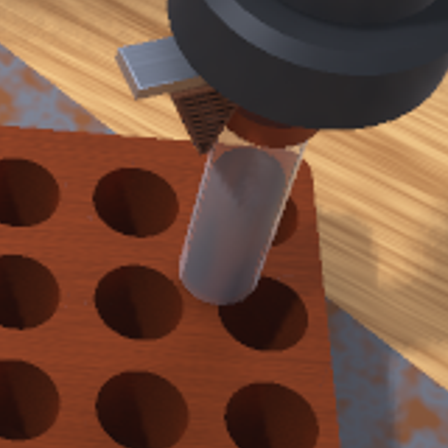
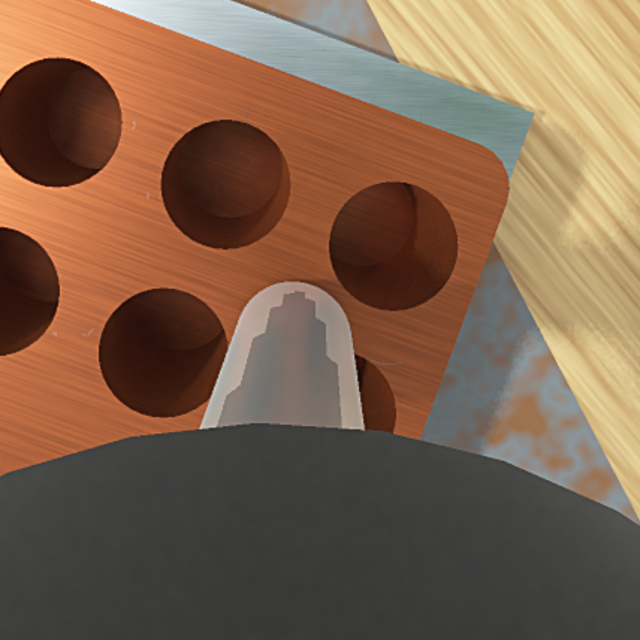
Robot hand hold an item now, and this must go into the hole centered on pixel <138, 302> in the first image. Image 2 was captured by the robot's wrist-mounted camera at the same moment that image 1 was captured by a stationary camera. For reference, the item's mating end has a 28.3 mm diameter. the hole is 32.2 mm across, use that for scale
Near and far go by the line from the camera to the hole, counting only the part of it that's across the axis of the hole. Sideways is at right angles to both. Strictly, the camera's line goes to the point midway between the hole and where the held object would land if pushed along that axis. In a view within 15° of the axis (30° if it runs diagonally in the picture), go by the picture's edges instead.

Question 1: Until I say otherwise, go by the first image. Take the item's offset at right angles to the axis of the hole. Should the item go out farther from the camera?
No
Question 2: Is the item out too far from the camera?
Yes
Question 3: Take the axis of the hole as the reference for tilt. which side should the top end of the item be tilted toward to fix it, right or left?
right
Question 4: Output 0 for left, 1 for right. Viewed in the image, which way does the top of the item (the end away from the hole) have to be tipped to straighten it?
1
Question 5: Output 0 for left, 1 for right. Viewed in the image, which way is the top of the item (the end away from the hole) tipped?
0
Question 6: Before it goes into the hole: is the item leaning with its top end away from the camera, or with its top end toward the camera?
toward
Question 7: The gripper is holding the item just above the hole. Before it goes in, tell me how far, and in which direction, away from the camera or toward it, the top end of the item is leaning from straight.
3 degrees, toward the camera
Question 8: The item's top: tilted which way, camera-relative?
Toward the camera.
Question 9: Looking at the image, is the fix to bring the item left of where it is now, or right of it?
The fix is to bring it left.
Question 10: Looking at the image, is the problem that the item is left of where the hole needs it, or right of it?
It's right of it.
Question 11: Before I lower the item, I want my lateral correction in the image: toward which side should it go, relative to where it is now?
The left.
